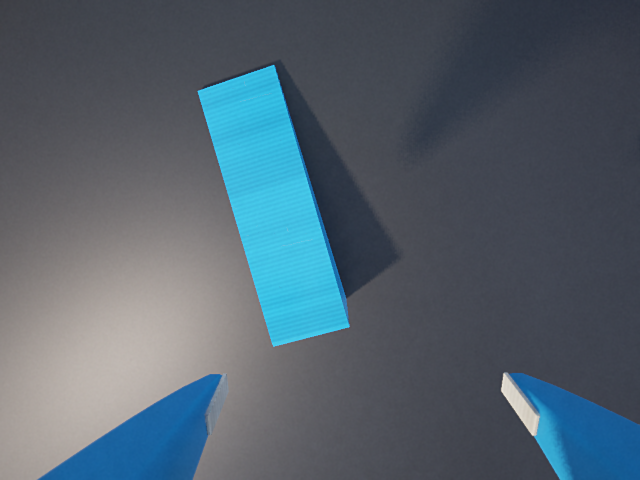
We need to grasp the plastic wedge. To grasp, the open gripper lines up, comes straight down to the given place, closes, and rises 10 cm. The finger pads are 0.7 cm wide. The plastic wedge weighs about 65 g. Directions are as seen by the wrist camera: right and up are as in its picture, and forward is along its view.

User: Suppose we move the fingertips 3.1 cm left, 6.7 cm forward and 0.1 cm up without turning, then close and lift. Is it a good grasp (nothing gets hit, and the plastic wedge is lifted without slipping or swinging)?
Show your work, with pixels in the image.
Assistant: Open fingertips: [201, 325] and [370, 324]
Their height above the table: 1.5 cm
Way in: clear.
The fingers overlap it by 1.5 cm from their tips.
They meet a corner or a slope.
That's too steep for friction to hold.
Answer: No

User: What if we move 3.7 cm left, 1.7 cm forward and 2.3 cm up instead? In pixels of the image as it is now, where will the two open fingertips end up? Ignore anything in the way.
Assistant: [138, 299] and [373, 297]

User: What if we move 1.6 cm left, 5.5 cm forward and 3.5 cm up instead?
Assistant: [225, 259] and [407, 257]

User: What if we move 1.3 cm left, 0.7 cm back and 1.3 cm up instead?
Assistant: [179, 348] and [470, 346]

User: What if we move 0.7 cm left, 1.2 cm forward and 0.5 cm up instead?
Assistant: [217, 355] and [463, 353]
